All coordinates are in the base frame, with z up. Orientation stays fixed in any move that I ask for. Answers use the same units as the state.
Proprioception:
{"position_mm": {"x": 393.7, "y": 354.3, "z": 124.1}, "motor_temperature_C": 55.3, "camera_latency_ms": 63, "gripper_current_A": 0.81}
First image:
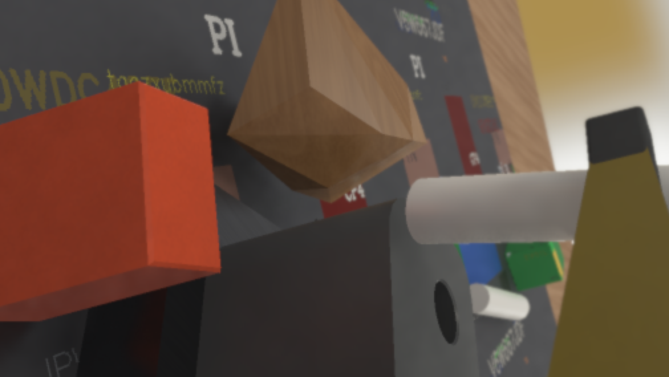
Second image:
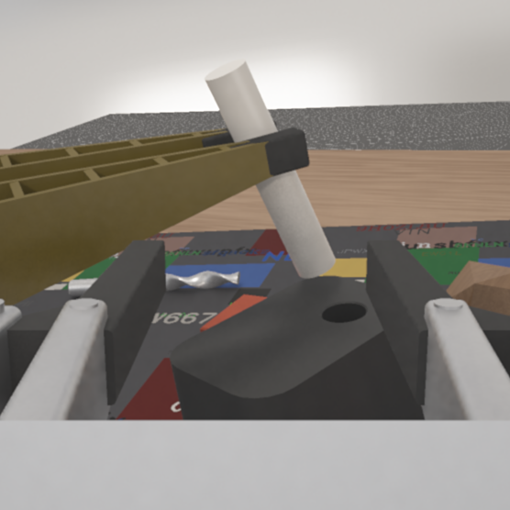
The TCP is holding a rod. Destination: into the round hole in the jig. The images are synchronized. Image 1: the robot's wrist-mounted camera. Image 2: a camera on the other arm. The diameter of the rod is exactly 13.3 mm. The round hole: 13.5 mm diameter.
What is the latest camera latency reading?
63 ms
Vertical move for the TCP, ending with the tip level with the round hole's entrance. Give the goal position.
{"x": 393.7, "y": 354.3, "z": 118.9}
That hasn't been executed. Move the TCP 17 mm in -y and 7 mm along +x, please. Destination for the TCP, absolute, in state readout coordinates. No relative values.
{"x": 400.7, "y": 337.3, "z": 124.1}
